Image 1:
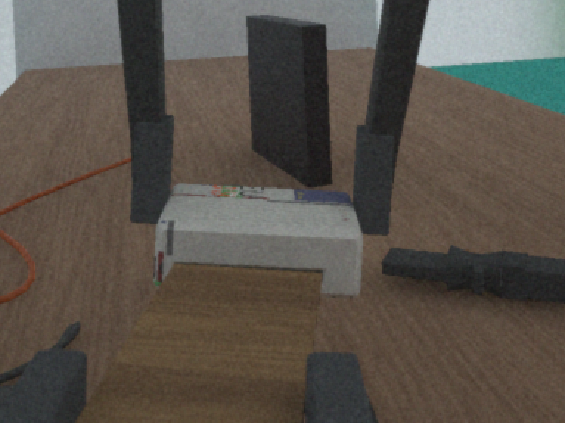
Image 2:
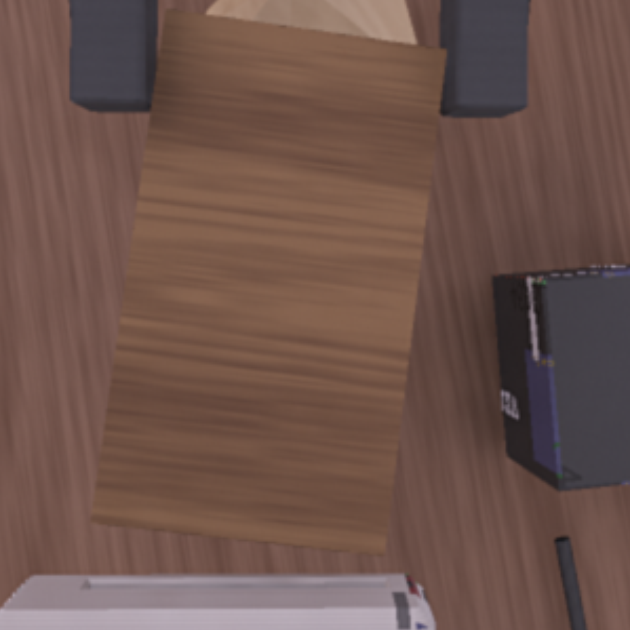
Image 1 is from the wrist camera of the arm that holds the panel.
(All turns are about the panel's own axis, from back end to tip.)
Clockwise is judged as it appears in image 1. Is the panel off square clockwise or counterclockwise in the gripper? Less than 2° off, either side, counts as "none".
none
